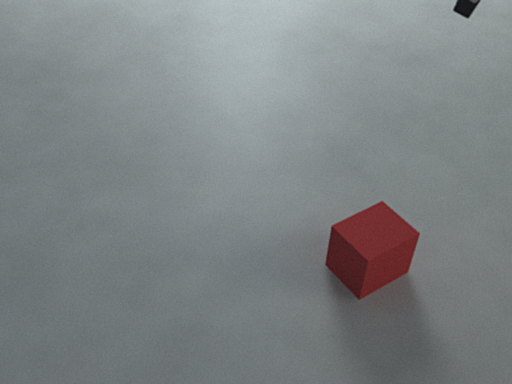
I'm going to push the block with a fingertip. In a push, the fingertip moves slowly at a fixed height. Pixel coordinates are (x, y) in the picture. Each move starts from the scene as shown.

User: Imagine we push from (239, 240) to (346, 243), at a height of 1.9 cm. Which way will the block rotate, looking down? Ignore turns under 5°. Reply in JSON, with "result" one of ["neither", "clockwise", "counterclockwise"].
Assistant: {"result": "neither"}

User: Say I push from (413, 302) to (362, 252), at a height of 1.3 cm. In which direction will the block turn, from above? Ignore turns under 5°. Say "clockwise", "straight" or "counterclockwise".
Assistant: clockwise

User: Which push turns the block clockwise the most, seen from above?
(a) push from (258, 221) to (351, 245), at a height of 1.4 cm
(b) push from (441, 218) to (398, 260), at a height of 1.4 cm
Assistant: (b)
